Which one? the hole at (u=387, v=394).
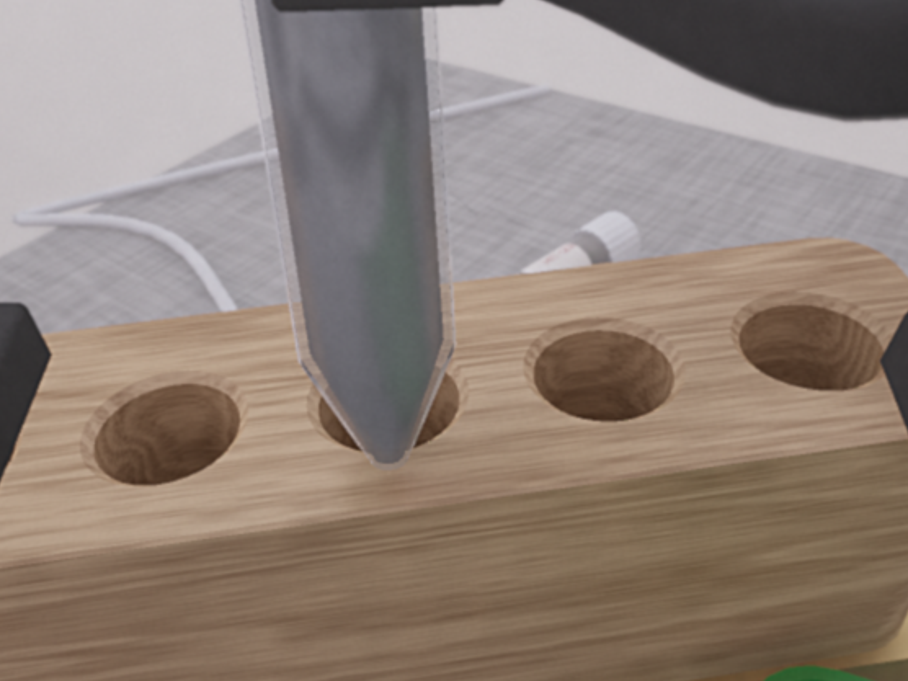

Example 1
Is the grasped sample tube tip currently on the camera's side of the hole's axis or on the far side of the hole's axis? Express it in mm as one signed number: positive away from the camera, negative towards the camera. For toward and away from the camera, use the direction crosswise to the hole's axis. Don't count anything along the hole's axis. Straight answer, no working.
-16.2
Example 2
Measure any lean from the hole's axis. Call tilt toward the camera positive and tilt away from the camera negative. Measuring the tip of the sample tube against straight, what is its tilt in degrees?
+9°
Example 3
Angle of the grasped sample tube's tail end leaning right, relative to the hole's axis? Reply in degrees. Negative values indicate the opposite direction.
2
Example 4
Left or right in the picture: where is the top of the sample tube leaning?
Right
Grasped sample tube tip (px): (389,458)
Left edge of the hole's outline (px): (316,405)
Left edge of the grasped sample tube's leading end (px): (371,461)
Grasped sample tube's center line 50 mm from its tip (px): (349,93)
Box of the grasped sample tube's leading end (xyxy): [371, 447, 407, 470]
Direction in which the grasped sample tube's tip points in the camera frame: [0.05, 0.85, 0.52]
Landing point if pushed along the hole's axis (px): (391,472)
